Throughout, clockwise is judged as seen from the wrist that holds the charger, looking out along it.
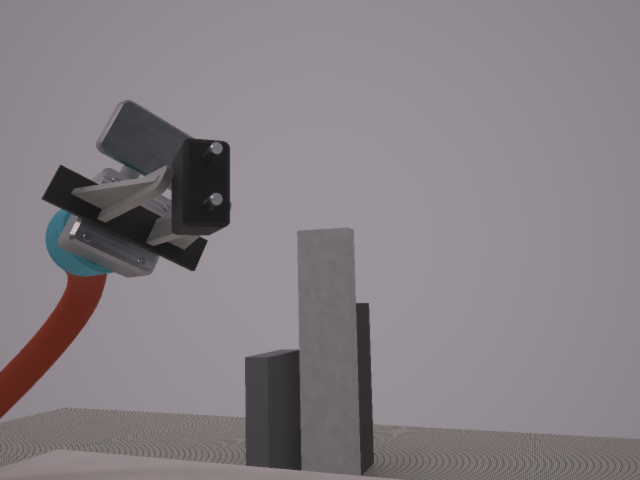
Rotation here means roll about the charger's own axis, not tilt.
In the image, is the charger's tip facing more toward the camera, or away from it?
toward
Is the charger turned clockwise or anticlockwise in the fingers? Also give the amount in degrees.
clockwise, 25 deg
